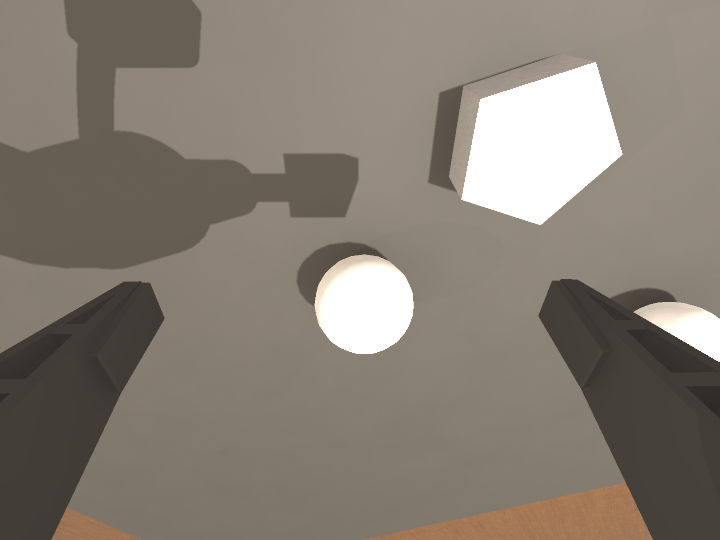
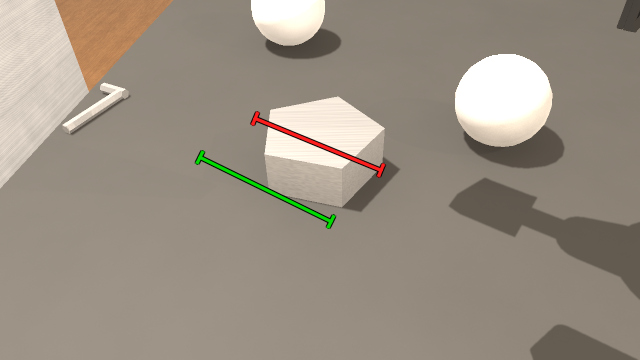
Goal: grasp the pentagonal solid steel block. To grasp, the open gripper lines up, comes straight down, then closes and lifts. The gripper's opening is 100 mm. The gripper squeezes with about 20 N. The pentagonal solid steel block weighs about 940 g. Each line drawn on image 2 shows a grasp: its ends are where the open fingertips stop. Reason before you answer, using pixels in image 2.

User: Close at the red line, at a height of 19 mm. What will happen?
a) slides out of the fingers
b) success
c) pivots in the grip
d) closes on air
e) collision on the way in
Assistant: Open fingertips: [255, 118] and [381, 170]
Way in: clear.
The fingers overlap it by 11 mm from their tips.
Width at the pads: 73 mm
Once gripped, the pads press on it head-on.
Weight: about 940 g
Center of mass: [320, 149], 6 mm horizontally from the middle of where it's gripped
The pads can hold that.
Answer: b
